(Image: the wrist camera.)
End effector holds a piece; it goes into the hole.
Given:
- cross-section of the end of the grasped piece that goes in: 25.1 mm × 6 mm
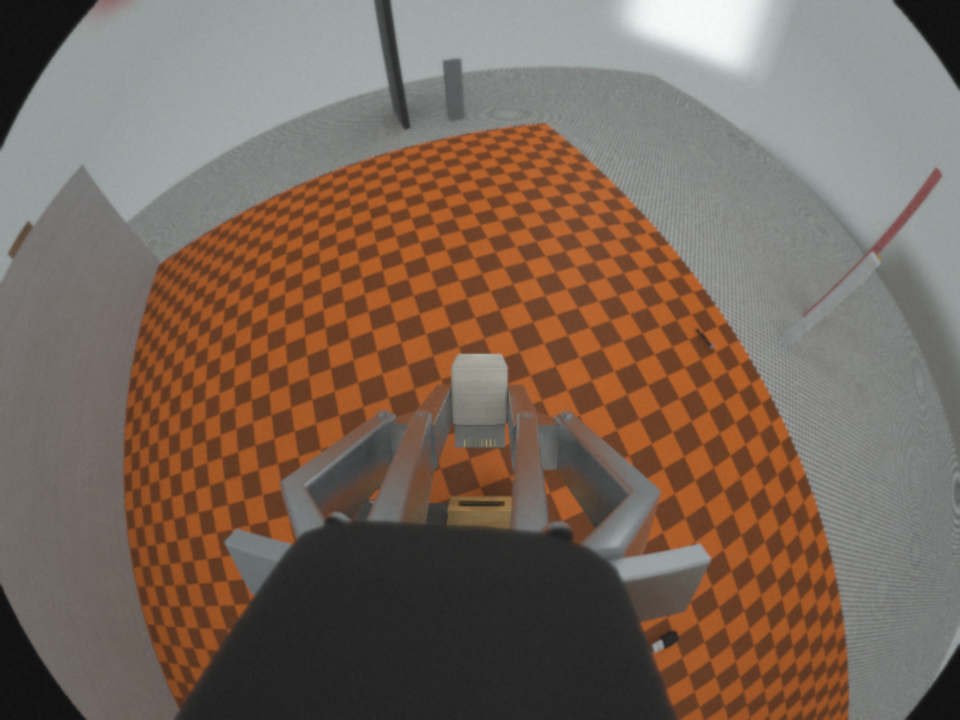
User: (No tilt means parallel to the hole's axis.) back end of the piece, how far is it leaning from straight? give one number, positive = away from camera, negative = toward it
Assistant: +12°

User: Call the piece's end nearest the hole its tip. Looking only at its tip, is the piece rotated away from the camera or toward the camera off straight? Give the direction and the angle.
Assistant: Toward the camera, 12°

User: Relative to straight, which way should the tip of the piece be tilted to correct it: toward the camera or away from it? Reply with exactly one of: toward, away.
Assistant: away
